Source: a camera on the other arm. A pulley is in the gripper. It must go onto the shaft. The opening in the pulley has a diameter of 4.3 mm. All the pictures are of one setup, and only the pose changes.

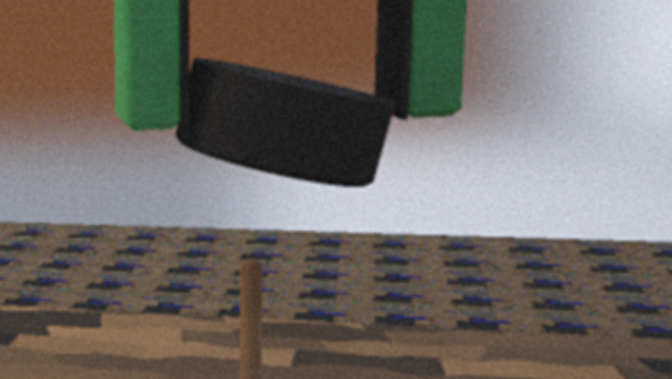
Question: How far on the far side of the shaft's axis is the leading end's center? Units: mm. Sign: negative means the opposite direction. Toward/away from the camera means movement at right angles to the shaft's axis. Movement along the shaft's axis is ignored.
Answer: -1.9
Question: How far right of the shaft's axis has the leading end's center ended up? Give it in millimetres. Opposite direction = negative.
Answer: 3.1
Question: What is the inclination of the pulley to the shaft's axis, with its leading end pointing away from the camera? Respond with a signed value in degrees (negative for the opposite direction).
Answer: -3
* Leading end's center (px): (271, 161)
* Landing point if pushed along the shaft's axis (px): (270, 263)
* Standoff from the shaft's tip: 17.1 mm

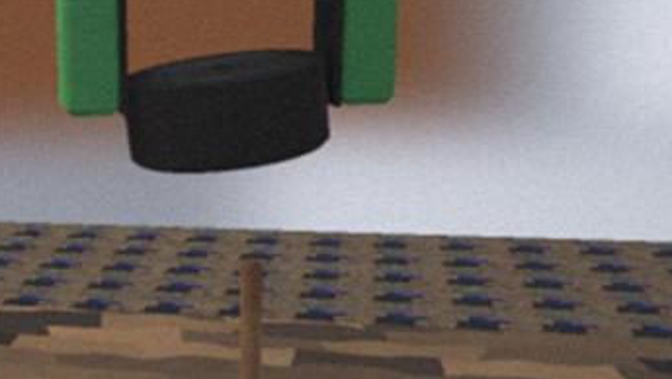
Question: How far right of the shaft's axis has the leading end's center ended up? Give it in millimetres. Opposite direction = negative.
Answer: -3.8
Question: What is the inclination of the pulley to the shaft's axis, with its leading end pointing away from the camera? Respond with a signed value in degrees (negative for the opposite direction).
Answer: 3
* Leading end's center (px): (229, 149)
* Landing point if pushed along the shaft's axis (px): (228, 261)
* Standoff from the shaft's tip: 19.0 mm

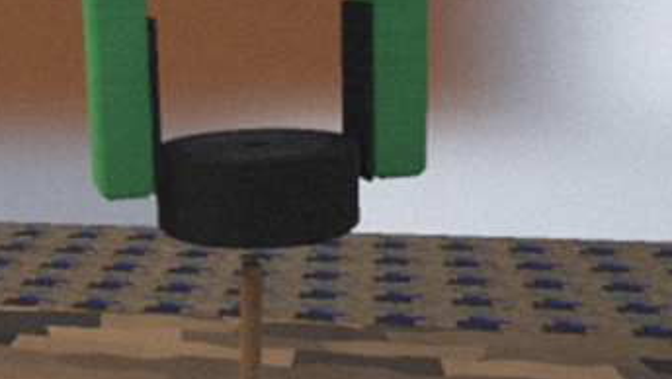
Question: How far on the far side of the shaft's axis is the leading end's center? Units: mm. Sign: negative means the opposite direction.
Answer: -2.2
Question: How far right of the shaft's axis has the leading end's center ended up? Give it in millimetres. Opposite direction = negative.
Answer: 0.8
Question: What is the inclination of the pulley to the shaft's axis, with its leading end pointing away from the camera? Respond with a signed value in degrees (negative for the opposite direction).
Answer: 0
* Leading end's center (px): (257, 225)
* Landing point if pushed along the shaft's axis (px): (256, 264)
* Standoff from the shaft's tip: 6.5 mm

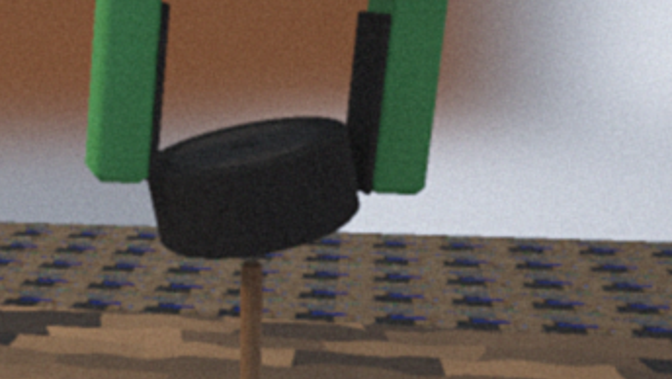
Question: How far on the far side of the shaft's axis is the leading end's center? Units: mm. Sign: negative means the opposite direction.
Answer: -3.7
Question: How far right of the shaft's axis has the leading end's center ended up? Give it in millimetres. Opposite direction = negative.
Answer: 1.1
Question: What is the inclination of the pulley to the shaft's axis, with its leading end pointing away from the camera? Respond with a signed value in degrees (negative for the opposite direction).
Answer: 4
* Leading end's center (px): (259, 225)
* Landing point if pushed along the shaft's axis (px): (258, 266)
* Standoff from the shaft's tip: 7.0 mm

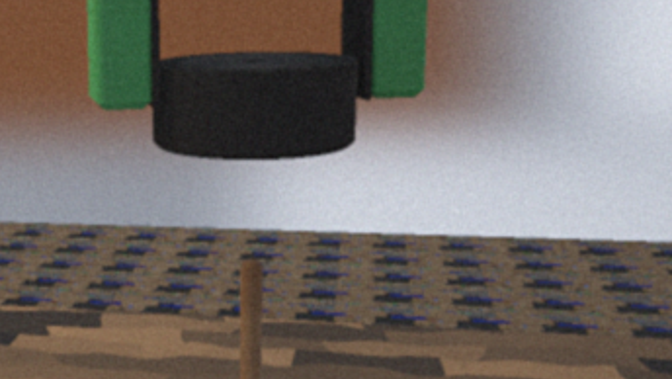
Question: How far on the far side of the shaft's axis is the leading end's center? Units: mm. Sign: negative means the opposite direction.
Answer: 0.0
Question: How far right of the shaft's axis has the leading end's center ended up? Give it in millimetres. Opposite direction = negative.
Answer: 0.0
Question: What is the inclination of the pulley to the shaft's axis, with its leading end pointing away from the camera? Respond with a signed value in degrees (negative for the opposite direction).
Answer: 0
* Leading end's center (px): (252, 143)
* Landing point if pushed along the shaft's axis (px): (251, 260)
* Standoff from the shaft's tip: 19.8 mm

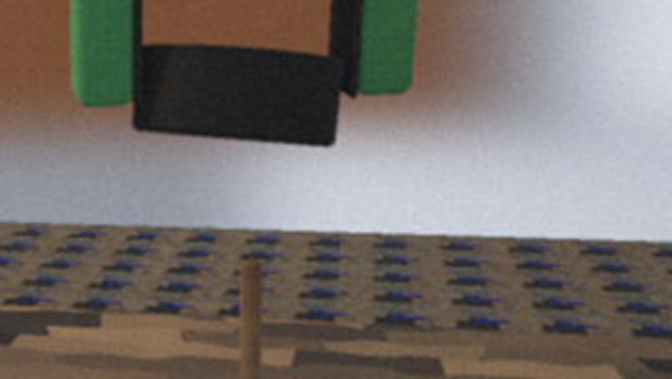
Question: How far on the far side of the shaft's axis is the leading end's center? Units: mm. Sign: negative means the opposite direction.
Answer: -3.6
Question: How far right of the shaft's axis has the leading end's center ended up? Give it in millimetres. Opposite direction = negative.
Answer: -3.4
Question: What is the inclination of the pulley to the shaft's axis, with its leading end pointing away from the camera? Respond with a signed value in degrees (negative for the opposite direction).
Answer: -10
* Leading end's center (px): (231, 139)
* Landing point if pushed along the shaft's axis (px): (231, 266)
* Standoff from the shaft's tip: 21.2 mm
